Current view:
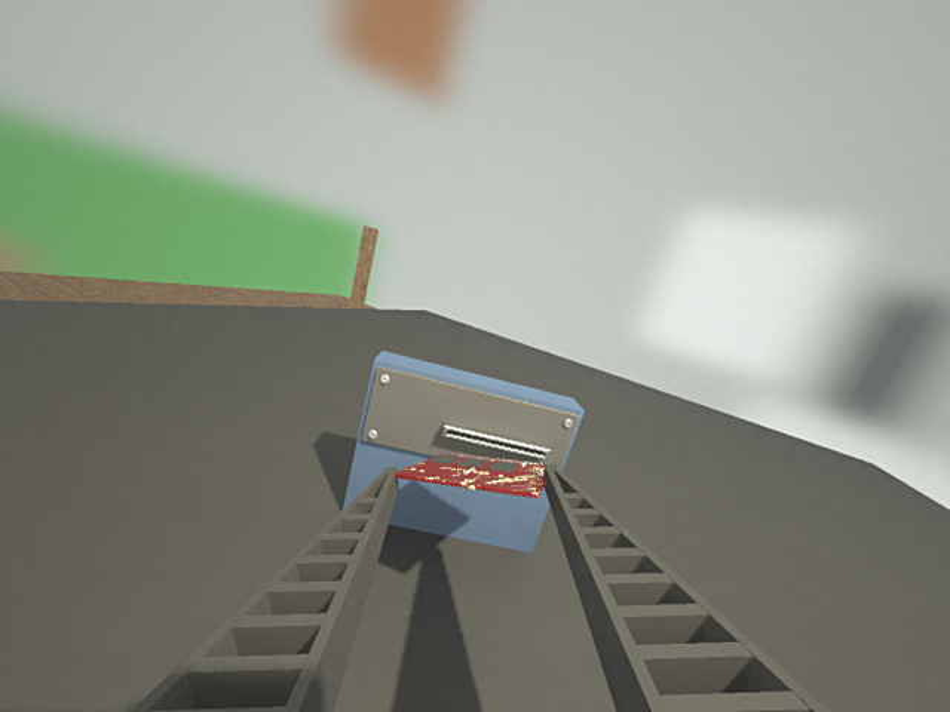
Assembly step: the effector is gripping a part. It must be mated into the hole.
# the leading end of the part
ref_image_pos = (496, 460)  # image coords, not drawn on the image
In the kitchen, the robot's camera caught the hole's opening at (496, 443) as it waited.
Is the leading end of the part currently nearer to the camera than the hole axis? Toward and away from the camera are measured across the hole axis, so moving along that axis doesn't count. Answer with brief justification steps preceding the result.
Leading end at (496, 460), hole at (496, 443)
Gap along the axis ≈ 20.3 mm
Pushed straight in, it lands at (493, 440)
Its miss has a component of 4.0 px nearer to the camera
Scale that way ≈ 1.65 px/mm
Offset = 4.0 / 1.65 = 2.4 mm
Final answer: yes
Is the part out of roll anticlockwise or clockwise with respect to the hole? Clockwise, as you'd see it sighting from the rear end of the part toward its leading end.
anticlockwise
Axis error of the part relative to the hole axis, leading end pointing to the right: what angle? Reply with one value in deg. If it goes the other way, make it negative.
17
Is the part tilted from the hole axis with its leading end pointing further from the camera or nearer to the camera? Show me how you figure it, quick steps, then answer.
Leading end at (496, 460)
30 mm back along its center line: (476, 473)
If it were straight, that would be at (503, 499)
The difference has a component of 24.9 px nearer to the camera
At about 2.14 px/mm, that's 24.9 / 2.14 = 11.6 mm
Its rear end leans asin(11.6 / 30) = 23° that way, so its leading end points further from the camera
Final answer: further
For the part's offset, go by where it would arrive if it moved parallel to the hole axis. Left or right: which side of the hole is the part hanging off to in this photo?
left
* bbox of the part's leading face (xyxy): [446, 452, 552, 468]
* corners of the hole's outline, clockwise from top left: (447, 429), (545, 452), (544, 457), (445, 434)
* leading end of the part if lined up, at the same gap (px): (500, 463)
